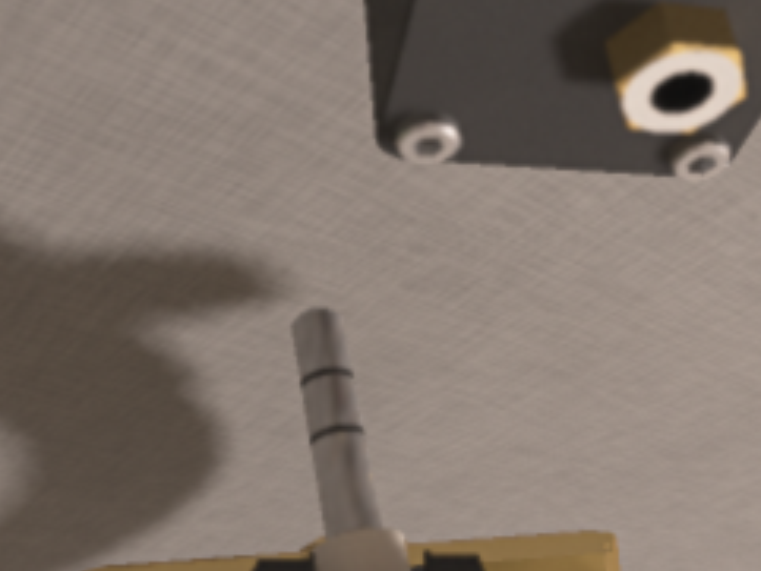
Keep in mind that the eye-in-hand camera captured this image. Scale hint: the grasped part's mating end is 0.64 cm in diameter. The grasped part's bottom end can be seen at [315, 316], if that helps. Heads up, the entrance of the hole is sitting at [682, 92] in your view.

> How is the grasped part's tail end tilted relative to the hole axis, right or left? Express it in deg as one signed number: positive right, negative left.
7

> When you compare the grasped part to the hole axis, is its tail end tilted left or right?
Right

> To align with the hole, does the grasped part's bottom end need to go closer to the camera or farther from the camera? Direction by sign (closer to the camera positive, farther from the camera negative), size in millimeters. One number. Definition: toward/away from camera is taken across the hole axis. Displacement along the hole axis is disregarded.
32.4
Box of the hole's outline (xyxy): [648, 69, 715, 115]
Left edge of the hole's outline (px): [648, 97]

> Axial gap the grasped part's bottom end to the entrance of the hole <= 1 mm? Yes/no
Yes
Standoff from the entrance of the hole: 0.4 mm
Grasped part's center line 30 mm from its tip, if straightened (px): [324, 551]
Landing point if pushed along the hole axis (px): [315, 313]
